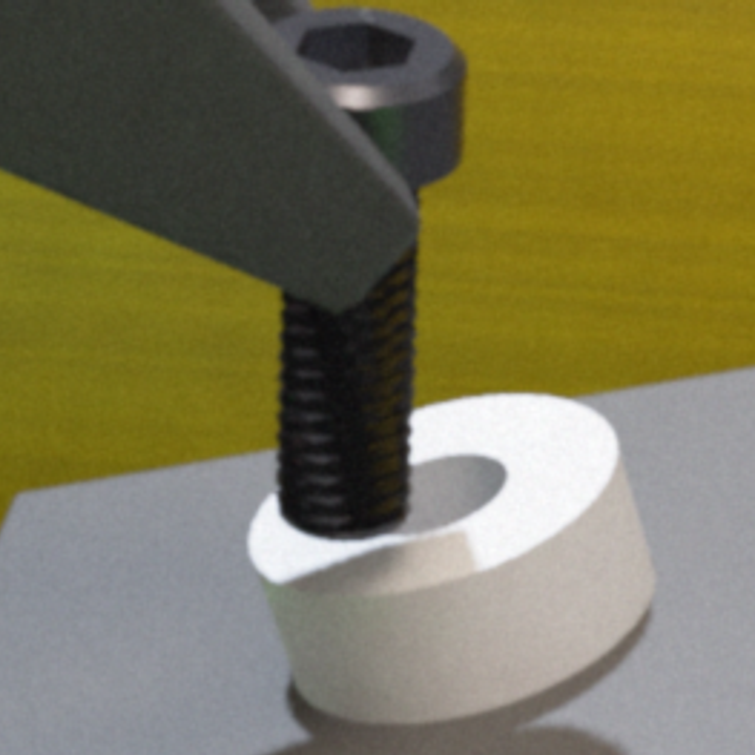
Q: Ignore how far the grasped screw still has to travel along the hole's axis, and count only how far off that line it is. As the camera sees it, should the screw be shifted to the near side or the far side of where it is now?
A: the far side
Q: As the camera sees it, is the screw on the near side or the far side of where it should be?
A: the near side
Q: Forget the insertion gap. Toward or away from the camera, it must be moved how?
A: Away from the camera
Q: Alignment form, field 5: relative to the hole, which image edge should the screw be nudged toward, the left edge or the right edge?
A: Right edge
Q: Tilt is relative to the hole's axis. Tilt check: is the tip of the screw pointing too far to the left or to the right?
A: left
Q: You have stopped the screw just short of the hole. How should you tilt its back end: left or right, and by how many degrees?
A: Left, 18°
